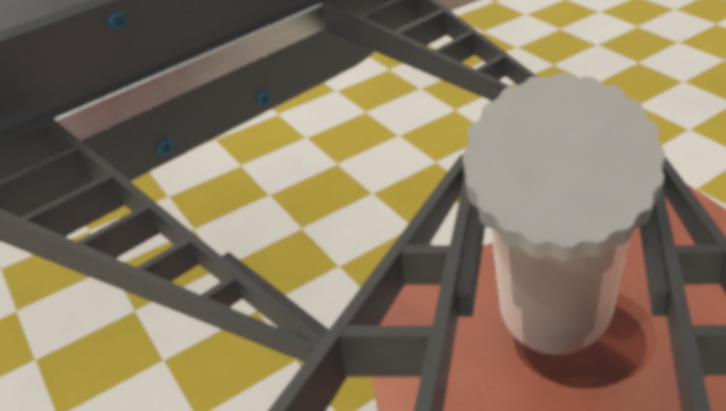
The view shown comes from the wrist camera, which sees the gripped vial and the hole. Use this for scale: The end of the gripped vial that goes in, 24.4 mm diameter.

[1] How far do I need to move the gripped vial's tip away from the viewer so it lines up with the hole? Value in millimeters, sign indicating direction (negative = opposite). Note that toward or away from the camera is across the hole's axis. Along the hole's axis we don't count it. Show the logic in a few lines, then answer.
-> Leading end at (557, 298), hole at (585, 333)
Gap along the axis ≈ 6.2 mm
Pushed straight in, it lands at (557, 320)
Its miss has a component of 12.7 px away from the viewer
Scale that way ≈ 3.3 px/mm
Offset = 12.7 / 3.3 = 3.8 mm
Answer: -3.8
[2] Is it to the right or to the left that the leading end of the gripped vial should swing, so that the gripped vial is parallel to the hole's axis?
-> Right
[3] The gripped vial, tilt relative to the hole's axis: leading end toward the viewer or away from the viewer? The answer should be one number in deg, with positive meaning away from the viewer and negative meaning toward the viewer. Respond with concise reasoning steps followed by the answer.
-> If it were straight, the gripped vial would be seen about 49° from end-on
It's seen about 21° from end-on
Its tail end leans 49 - 21 = 28° toward the viewer, so its leading end points away from the viewer
Answer: 28
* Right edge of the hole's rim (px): (647, 334)
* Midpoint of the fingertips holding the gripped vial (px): (562, 165)
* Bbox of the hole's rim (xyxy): [523, 292, 647, 381]
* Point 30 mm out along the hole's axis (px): (587, 217)
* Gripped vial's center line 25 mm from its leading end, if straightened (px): (557, 200)
